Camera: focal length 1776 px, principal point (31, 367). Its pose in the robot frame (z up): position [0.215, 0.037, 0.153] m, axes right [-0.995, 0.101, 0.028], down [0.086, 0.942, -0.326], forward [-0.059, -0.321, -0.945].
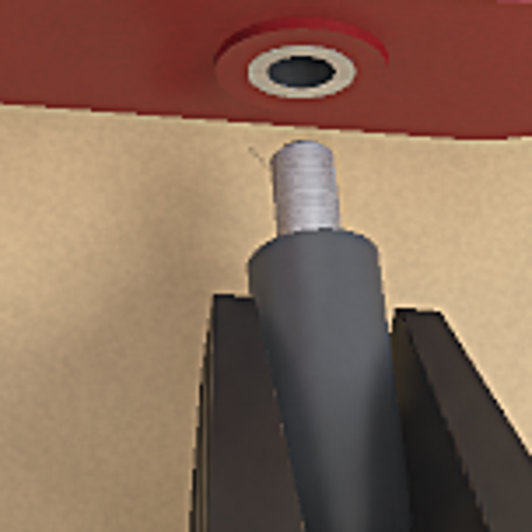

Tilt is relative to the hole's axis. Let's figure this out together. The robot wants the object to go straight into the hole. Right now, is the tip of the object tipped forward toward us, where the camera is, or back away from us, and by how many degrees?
Back away from us, 6 degrees.
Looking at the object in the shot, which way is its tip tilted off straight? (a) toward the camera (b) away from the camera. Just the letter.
b
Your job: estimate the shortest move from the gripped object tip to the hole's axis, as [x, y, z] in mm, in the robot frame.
[0.1, 0.0, -0.1]
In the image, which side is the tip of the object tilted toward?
Left
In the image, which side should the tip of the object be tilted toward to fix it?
Right
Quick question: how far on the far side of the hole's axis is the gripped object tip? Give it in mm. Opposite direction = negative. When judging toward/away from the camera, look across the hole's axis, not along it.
-0.1
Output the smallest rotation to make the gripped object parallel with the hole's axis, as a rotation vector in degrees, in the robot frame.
[-7, 1, -5]
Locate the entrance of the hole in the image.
(301, 72)
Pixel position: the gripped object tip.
(300, 152)
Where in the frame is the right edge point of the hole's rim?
(335, 72)
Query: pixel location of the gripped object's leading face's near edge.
(300, 139)
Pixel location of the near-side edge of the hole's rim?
(301, 55)
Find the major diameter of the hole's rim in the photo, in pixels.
69
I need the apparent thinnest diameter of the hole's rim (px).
33
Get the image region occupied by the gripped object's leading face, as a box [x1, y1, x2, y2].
[278, 139, 323, 163]
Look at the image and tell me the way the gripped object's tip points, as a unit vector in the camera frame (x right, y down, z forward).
[-0.02, -0.90, 0.44]
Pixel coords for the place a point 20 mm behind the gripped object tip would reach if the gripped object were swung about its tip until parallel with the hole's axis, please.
(295, 368)
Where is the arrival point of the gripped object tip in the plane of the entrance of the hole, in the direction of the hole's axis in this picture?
(302, 71)
